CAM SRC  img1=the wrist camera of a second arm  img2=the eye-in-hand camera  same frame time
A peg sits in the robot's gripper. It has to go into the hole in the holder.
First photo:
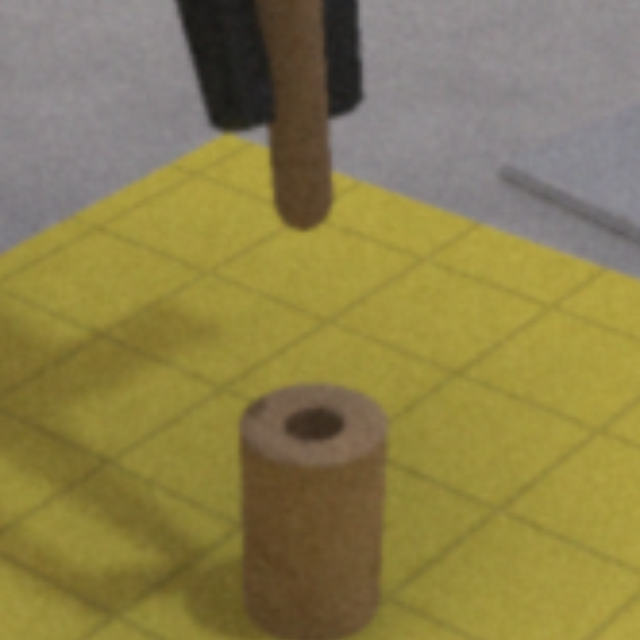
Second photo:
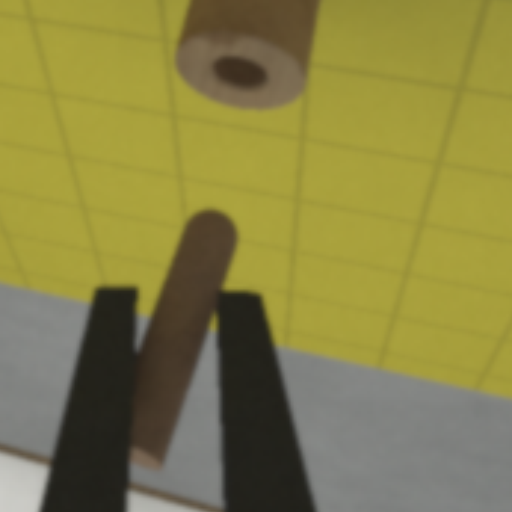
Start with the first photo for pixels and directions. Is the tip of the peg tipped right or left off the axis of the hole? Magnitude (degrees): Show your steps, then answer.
Tip at [305, 226]
20 mm back along its center line: [294, 78]
If it were straight, that would be at [307, 72]
The difference has a component of 12.8 px left
At about 7.54 px/mm, that's 12.8 / 7.54 = 1.7 mm
Its tail end leans asin(1.7 / 20) = 5° that way, so its tip points right
Final answer: 5° right

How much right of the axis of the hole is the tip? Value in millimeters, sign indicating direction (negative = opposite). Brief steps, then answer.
Tip at [305, 226], hole at [313, 421]
Gap along the axis ≈ 27.7 mm
Pushed straight in, it lands at [304, 407]
Its miss has a component of 9.4 px left
Scale that way ≈ 6.43 px/mm
Offset = 9.4 / 6.43 = 1.5 mm
Final answer: -1.5

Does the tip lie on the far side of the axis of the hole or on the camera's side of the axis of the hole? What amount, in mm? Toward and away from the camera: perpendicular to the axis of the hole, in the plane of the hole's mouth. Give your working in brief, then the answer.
The first photo: tip at [305, 226], hole at [313, 421]
The second photo: tip at [218, 213], hole at [238, 74]
Let g be the gap along the axis, d the offset away from the first photo's camera, and s the offset to the right in the first photo
s ≈ -1.5 mm
In the first photo it looks 25.9 mm out along the axis: 0.86 g + 0.51 d = 25.9
In the second photo it looks 21.1 mm out along the axis: 0.84 g - 0.39 d + 0.37 s = 21.1
Solving: g = 27.7 mm, d = 4.1 mm
Final answer: 4.1 mm to the far side

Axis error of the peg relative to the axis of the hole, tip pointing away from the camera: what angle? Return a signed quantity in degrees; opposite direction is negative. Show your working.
Tip at [305, 226]
20 mm back along its center line: [294, 78]
If it were straight, that would be at [307, 72]
The difference has a component of 5.0 px towards the camera
At about 3.17 px/mm, that's 5.0 / 3.17 = 1.6 mm
Its tail end leans asin(1.6 / 20) = 5° that way, so its tip points away from the camera
Final answer: 5
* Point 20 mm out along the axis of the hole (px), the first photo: [315, 293]
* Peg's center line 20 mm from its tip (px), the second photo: [174, 339]
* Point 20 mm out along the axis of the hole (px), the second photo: [214, 177]
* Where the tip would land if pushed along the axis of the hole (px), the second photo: [251, 64]
